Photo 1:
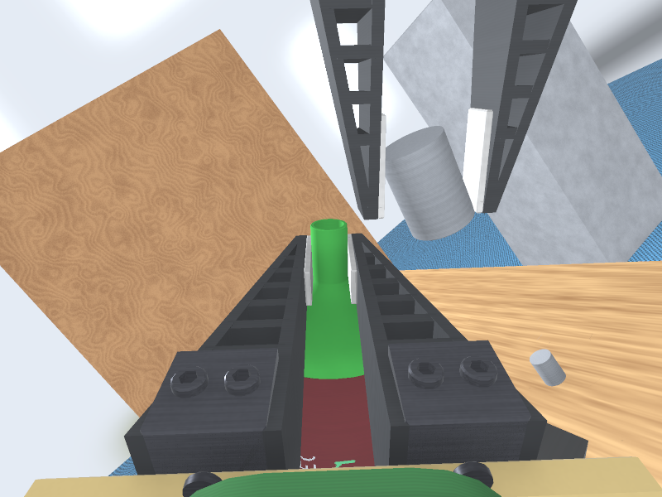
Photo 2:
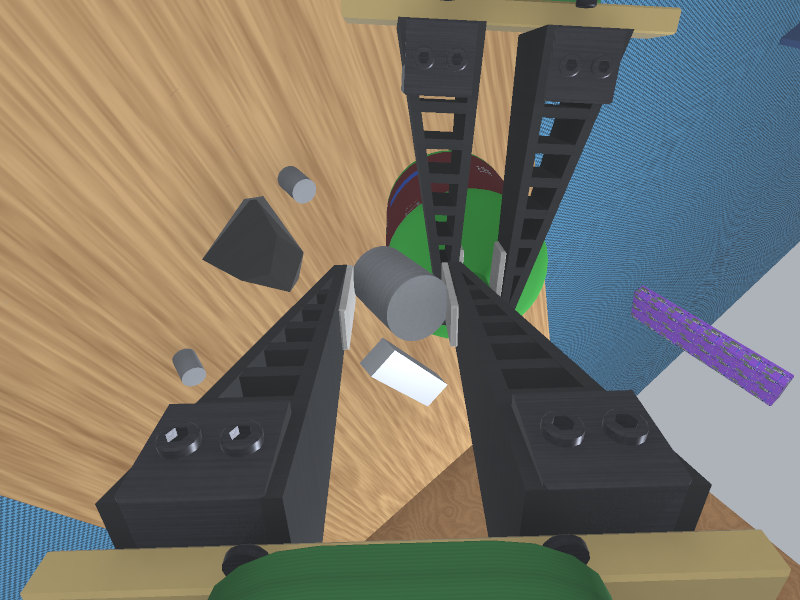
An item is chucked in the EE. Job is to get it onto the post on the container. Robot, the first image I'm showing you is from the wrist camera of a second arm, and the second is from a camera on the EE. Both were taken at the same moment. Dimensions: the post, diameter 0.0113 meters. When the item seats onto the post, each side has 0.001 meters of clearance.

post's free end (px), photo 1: (328, 224)
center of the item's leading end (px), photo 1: (442, 222)
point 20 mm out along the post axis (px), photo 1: (326, 158)
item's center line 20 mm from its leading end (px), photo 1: (415, 157)
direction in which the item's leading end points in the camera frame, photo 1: [0.45, 0.80, 0.39]
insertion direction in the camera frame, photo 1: [0.03, 0.93, 0.38]
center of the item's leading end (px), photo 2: (379, 275)
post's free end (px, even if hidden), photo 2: (480, 313)
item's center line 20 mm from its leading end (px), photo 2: (412, 302)
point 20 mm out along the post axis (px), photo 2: (492, 349)
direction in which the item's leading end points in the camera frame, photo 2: [-0.44, -0.38, 0.81]
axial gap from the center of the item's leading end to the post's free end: 3.8 mm
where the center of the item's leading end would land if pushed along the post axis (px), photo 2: (379, 270)
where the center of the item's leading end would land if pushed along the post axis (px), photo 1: (441, 235)
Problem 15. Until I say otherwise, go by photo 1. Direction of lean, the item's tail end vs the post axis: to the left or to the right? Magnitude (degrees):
left, 24°
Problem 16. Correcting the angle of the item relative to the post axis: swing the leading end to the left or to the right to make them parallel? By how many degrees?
left, 24°
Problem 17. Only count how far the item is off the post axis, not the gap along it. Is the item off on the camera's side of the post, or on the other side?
the camera's side
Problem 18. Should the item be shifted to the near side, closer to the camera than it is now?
No
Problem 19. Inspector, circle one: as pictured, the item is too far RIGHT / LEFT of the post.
Right
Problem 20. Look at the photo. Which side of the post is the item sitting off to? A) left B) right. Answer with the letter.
B
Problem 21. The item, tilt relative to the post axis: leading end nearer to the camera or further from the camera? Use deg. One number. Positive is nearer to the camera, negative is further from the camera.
-7
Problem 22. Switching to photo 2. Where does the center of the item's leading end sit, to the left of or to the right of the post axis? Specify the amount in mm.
left, 27.5 mm
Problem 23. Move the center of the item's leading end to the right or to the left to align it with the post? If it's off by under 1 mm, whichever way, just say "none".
right
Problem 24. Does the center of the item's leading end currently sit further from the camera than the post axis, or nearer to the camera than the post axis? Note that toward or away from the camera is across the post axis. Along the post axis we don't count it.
nearer
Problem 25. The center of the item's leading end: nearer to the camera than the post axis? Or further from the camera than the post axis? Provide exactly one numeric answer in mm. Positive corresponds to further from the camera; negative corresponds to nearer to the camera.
-19.6
